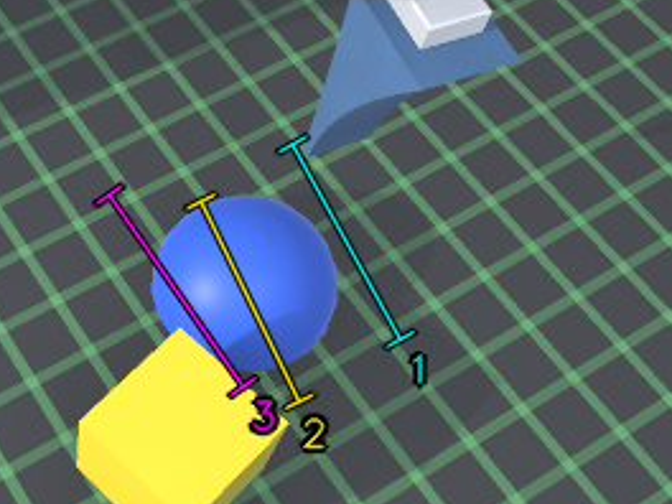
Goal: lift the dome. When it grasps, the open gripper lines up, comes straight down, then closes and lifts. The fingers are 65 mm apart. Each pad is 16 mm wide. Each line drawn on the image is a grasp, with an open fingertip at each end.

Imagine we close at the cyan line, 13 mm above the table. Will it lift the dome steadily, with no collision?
No.
